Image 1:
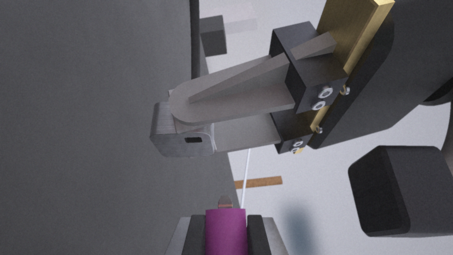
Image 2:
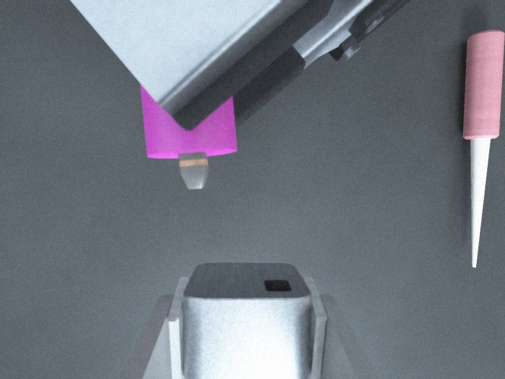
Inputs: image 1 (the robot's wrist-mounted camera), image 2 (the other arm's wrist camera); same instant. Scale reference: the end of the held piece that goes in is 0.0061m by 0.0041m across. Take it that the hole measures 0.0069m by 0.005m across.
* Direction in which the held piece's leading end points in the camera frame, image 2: [0.08, 1.00, 0.04]
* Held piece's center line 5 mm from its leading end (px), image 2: (193, 158)
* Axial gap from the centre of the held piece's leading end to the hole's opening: 20 mm
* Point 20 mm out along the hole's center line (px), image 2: (278, 188)
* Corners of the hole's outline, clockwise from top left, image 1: (184, 137), (200, 137), (202, 142), (186, 142)
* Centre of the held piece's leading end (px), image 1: (225, 195)
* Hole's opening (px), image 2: (277, 285)
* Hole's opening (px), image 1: (193, 140)

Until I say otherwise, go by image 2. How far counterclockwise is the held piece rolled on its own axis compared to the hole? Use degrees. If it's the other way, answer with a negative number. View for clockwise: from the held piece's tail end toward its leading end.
1

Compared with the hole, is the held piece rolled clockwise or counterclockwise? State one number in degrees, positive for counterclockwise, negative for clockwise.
1
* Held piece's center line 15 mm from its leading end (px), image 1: (226, 233)
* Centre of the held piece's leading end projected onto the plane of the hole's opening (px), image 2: (195, 309)
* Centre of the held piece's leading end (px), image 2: (196, 188)
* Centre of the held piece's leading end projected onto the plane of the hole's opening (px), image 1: (224, 152)

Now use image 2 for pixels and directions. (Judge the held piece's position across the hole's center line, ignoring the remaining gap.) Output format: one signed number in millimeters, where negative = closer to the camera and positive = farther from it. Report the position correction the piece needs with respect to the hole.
12

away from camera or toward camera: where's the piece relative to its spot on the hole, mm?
toward camera, 12 mm

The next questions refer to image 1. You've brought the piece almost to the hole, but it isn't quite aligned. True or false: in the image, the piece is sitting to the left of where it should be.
False

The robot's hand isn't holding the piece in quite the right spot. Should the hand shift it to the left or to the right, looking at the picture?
It should shift it to the left.
